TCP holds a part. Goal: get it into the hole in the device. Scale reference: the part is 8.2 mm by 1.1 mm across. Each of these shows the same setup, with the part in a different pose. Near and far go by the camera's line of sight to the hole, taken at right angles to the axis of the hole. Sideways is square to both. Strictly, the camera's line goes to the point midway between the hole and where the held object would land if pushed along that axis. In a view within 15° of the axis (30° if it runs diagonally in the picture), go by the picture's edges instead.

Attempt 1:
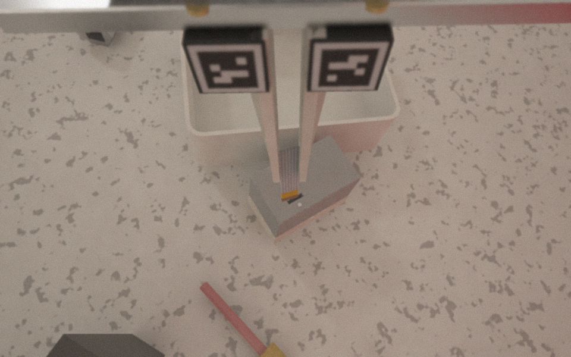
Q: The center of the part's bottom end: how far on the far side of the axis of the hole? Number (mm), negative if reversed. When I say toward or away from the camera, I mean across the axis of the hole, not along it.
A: -5.0
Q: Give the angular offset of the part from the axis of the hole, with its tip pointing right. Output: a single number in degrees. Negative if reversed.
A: 7
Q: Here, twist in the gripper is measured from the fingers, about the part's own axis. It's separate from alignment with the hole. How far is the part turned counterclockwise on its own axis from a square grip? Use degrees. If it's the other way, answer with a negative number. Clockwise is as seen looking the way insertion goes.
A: 17
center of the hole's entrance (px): (295, 198)

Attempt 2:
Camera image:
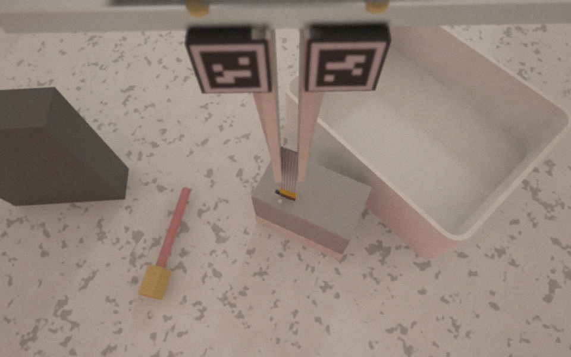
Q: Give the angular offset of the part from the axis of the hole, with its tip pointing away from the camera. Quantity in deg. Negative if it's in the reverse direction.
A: 1
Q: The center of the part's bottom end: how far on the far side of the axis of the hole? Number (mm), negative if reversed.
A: -1.6
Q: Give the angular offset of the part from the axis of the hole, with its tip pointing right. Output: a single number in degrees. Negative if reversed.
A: -1
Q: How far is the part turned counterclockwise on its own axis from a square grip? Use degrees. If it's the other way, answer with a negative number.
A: -23
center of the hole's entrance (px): (283, 194)

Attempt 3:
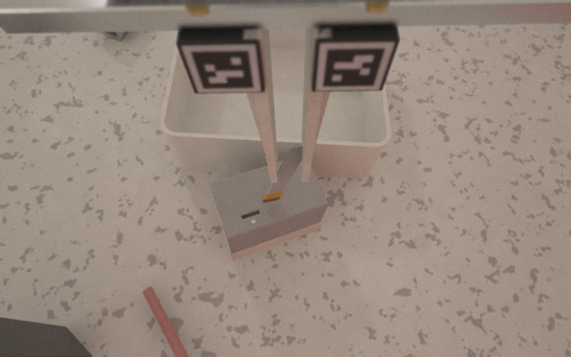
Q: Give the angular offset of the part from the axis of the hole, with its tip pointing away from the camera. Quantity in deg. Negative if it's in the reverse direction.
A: -2
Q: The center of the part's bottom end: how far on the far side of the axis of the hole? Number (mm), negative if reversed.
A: 6.3
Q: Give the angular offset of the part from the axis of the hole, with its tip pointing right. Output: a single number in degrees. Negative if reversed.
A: -11
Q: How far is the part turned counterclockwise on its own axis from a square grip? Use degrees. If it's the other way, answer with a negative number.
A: 19
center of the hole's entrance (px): (250, 214)

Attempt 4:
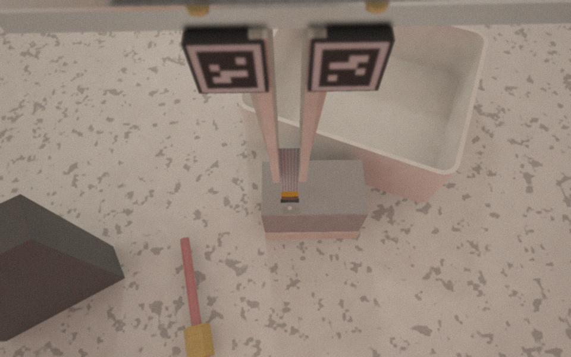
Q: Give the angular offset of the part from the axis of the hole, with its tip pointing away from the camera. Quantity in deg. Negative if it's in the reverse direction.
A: 0
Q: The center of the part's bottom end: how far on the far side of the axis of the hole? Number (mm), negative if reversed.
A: 0.0
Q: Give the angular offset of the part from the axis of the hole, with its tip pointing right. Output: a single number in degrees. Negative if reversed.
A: 0
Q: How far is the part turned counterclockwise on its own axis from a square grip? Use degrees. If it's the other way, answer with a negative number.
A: 0
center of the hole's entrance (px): (289, 200)

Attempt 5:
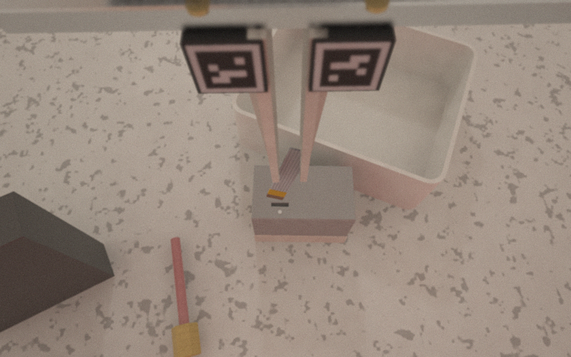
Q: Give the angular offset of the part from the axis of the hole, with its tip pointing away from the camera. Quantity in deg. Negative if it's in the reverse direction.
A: 1
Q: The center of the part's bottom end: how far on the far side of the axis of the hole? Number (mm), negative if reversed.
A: 0.8
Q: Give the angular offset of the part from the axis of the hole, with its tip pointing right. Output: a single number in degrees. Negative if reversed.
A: -12
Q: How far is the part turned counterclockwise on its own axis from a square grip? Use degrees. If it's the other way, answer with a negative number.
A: -8
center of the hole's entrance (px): (279, 204)

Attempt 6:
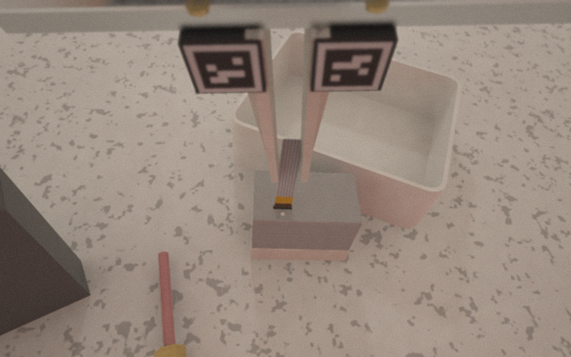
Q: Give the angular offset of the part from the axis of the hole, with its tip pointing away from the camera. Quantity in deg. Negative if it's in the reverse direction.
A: 2
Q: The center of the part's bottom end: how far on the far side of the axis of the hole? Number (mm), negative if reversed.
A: 0.3
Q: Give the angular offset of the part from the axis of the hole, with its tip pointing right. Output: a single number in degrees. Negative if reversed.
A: 0
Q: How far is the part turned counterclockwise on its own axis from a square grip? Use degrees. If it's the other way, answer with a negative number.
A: 0
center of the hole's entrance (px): (282, 207)

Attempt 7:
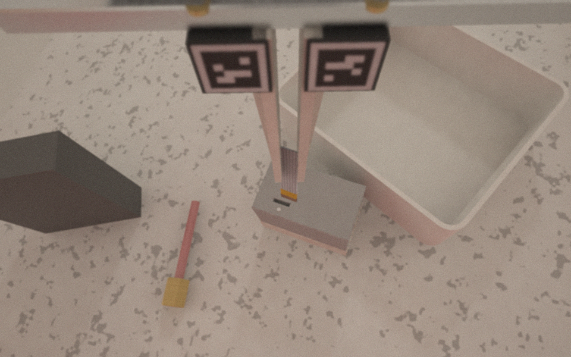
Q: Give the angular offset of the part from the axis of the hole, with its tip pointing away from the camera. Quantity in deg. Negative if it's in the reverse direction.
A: -2
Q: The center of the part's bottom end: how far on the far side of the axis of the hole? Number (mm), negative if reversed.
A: -3.1
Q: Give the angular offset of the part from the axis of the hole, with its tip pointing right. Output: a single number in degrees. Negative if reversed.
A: -7
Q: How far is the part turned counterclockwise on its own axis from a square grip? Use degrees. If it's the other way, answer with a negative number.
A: -23
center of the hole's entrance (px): (281, 202)
